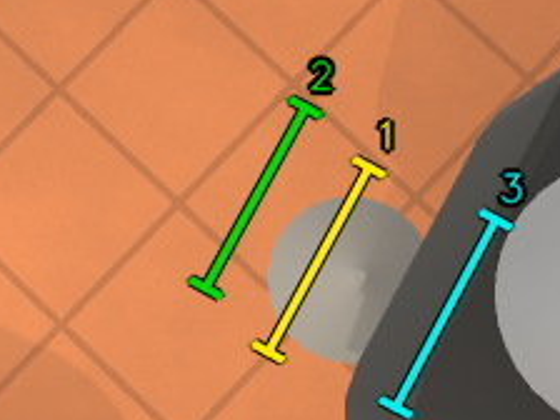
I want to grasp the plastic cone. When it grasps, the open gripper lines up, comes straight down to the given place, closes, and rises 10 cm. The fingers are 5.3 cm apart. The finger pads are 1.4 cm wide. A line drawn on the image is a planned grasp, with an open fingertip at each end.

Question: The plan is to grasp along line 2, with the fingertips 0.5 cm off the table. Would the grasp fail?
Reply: Yes.
